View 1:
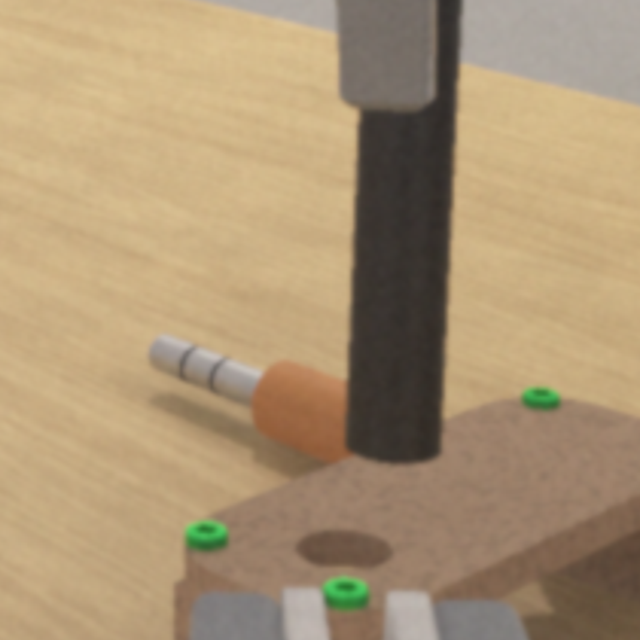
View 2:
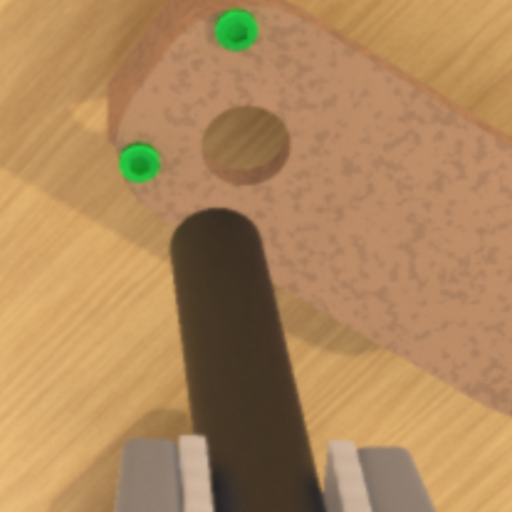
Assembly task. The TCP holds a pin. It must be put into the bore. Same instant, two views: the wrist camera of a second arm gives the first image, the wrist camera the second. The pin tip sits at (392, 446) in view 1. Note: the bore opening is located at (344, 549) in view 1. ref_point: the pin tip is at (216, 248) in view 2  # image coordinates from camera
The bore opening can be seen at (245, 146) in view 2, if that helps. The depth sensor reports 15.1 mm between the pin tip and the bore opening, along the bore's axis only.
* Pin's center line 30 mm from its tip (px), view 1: (404, 192)
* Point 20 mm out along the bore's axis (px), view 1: (345, 388)
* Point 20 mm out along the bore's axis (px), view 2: (261, 222)
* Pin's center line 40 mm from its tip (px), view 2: (256, 471)
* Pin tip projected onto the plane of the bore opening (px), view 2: (208, 189)
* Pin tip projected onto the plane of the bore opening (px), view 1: (391, 571)
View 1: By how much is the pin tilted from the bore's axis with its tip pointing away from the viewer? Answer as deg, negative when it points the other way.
-1
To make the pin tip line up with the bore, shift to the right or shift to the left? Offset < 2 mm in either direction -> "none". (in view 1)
Left
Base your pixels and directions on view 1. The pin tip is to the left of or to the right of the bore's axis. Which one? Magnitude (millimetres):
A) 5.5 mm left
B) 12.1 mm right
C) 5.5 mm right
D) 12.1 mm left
C
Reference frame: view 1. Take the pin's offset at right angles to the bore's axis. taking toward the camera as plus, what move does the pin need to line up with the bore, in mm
-5.4 mm
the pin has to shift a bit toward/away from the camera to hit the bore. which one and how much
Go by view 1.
away, 5.4 mm
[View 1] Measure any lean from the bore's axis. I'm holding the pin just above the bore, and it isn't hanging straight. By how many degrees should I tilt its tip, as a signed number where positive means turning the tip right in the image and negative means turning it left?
2°
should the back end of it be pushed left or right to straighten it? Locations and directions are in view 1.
left
